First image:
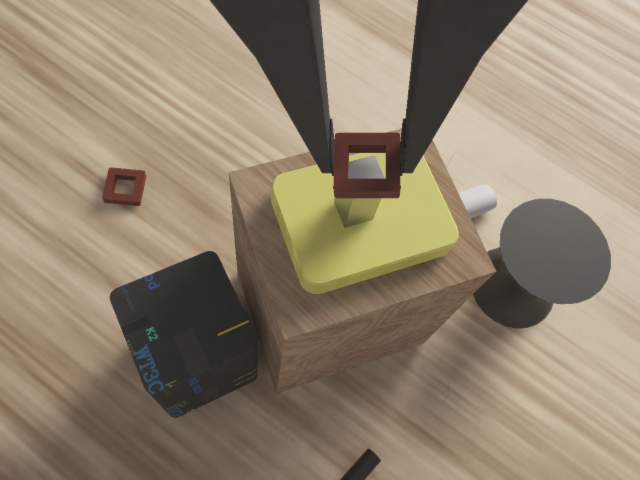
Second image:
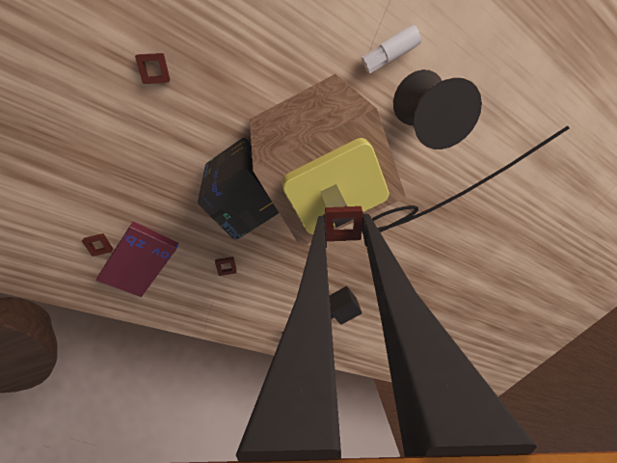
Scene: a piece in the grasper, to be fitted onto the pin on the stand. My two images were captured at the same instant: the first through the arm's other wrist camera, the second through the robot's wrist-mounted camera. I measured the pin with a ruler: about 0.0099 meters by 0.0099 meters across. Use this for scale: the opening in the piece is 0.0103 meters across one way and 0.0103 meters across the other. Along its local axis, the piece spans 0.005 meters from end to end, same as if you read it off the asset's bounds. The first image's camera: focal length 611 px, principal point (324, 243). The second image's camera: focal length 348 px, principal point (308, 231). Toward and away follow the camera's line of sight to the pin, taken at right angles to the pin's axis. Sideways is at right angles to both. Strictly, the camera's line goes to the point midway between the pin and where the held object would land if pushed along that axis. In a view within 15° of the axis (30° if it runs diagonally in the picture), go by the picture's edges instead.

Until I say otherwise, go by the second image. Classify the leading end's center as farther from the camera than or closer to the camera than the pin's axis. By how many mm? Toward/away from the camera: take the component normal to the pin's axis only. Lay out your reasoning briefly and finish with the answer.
The second image: leading end at (343, 221), pin at (341, 216)
The first image: leading end at (367, 169), pin at (365, 173)
Let g be the gap along the axis, d the offset away from the second image's camera, and s the offset to the right in the second image
s ≈ -0.3 mm
In the second image it looks 2.5 mm out along the axis: 0.57 g + 0.82 d = 2.5
In the first image it looks 1.2 mm out along the axis: 0.52 g - 0.7 d + 0.49 s = 1.2
Solving: g = 3.5 mm, d = 0.6 mm
So: Farther, 0.6 mm
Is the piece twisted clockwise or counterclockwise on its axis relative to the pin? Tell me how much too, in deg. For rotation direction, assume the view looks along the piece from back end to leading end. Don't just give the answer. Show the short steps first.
Across its leading end, its midline runs from (325, 222) to (361, 220)
Matched to the pin, that would run from (326, 227) to (360, 215)
So it's rolled about 21° clockwise
So: Clockwise, 21 degrees
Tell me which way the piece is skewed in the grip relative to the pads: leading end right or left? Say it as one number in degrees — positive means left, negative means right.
0
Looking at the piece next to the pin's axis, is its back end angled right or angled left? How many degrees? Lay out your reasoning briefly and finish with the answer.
Leading end at (343, 221)
10 mm back along its center line: (344, 233)
If it were straight, that would be at (348, 232)
The difference has a component of 3.5 px left
At about 2.08 px/mm, that's 3.5 / 2.08 = 1.7 mm
Its back end leans asin(1.7 / 10) = 10° that way, so its leading end points right
So: Left, 10 degrees
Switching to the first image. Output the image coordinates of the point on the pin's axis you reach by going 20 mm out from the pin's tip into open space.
(377, 134)
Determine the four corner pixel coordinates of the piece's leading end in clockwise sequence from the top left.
(335, 141), (399, 140), (399, 198), (333, 198)
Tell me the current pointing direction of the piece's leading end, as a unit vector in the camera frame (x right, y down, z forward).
[0.06, 0.35, 0.93]
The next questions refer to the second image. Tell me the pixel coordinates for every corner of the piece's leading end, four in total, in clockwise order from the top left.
(324, 207), (361, 205), (360, 234), (325, 236)
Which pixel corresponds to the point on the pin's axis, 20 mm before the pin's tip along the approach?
(351, 238)
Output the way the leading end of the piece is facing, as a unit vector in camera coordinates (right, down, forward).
[-0.01, -0.61, 0.79]
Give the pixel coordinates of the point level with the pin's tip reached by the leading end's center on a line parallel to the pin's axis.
(341, 217)
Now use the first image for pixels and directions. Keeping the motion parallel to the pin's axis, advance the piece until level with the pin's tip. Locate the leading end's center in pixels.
(365, 175)
